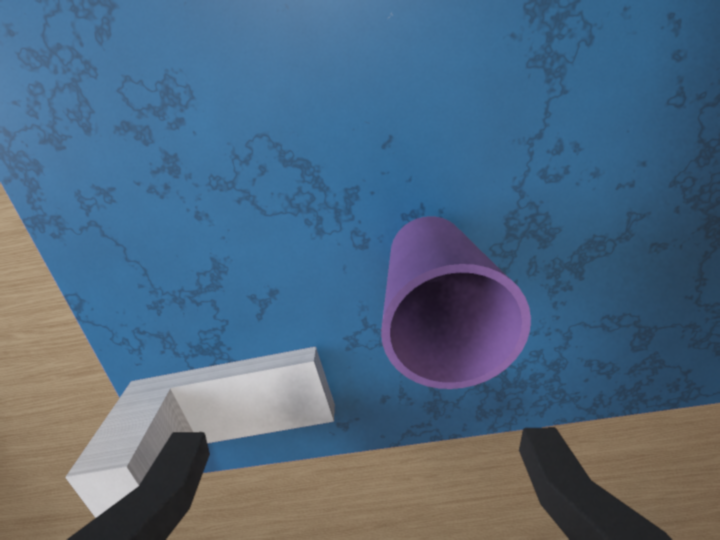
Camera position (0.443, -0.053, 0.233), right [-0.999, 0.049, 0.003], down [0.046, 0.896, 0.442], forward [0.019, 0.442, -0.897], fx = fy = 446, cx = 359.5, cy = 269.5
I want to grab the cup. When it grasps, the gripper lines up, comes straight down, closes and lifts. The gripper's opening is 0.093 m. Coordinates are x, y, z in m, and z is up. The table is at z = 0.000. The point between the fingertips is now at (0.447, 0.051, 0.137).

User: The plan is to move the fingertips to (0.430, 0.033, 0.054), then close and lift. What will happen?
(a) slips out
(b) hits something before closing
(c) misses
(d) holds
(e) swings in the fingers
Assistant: b

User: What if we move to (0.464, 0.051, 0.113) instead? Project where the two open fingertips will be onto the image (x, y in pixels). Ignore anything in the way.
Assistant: (177, 391) and (446, 388)

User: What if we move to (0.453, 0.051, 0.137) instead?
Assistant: (185, 444) and (497, 440)

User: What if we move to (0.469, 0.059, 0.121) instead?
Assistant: (158, 426) and (434, 422)
